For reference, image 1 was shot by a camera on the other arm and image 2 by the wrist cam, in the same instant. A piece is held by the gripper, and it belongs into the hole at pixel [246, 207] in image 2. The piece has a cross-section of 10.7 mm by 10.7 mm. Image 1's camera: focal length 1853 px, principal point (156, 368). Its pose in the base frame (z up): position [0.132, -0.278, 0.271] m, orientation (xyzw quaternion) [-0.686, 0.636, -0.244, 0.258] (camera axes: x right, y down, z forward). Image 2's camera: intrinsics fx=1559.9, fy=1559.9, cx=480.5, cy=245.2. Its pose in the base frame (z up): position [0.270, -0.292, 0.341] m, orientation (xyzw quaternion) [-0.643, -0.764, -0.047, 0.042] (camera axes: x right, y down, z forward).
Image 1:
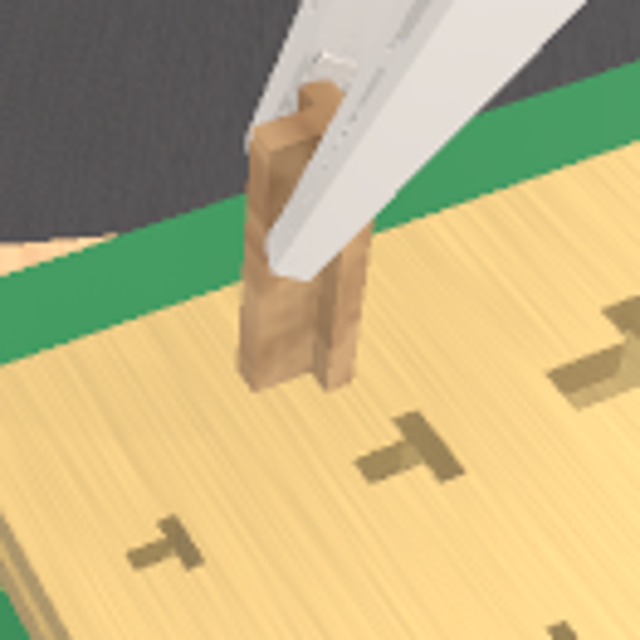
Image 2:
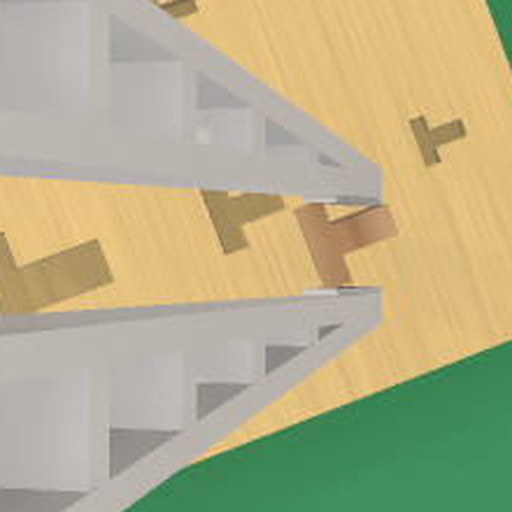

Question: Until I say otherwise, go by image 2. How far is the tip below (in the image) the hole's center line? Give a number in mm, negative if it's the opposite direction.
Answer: 3.5
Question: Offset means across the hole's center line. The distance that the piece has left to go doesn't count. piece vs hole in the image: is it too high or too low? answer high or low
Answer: low
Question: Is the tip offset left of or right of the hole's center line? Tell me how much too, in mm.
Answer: Right, 13.9 mm
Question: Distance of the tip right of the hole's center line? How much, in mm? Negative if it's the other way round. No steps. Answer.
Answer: 13.9
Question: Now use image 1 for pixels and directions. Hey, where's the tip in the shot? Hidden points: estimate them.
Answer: (287, 366)
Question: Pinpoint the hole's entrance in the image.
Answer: (401, 454)
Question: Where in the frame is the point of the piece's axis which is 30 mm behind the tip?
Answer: (304, 169)
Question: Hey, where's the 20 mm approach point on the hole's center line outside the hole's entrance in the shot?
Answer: (421, 340)
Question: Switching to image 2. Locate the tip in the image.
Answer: (341, 231)
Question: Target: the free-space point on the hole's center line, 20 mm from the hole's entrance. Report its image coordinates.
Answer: (243, 206)
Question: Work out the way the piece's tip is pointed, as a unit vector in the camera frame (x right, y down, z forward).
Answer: [-0.12, -0.02, 0.99]
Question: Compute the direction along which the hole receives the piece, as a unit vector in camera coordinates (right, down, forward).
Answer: [-0.12, -0.02, 0.99]
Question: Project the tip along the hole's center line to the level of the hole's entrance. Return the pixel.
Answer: (338, 230)
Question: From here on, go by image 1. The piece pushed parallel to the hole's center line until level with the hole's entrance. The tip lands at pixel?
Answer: (280, 440)
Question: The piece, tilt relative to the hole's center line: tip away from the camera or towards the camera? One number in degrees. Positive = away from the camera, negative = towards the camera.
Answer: 0.0
